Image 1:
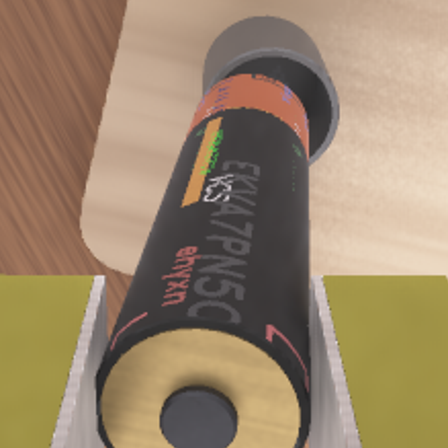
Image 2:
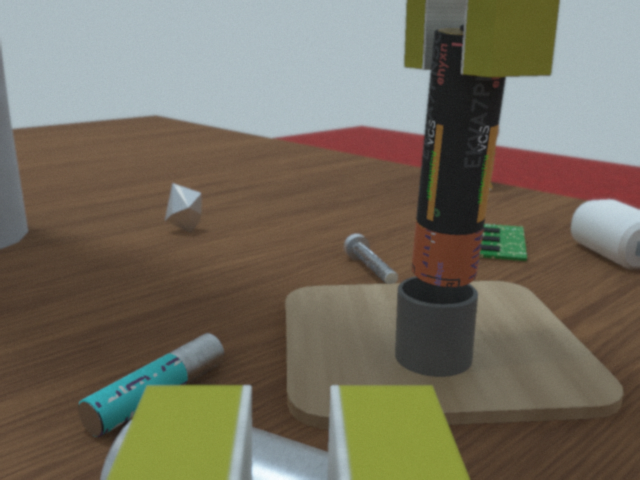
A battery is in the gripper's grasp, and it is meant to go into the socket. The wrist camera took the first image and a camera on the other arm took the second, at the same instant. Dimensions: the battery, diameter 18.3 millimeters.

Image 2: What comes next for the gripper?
Tilt the battery's rear end 3° left and 6° to the far side, pivoting on its tip. Shift the battery 1.4 mm left and 3.4 mm to the far side. Then slide it straight in.
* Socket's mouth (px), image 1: (270, 115)
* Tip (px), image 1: (250, 128)
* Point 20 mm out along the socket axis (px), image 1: (280, 164)
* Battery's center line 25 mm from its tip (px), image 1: (238, 198)
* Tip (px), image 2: (443, 272)
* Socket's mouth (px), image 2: (437, 289)
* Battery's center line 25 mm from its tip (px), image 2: (453, 189)
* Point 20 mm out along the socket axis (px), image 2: (441, 224)
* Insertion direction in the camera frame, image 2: [0.00, 0.95, 0.32]
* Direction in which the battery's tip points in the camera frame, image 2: [-0.02, 0.91, 0.42]
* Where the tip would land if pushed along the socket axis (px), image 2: (442, 294)
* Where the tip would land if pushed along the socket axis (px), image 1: (249, 112)
